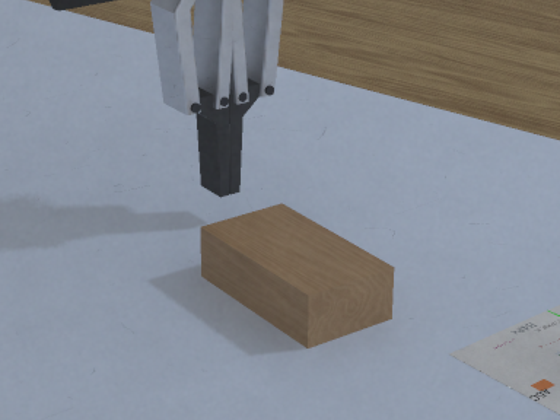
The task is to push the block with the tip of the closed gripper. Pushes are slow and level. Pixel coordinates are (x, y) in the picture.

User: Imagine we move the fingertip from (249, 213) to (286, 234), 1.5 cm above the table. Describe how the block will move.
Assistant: It slides, and turns clockwise by about 5° (seen from above).

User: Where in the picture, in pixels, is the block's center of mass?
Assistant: (294, 272)

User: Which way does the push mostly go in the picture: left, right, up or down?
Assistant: right
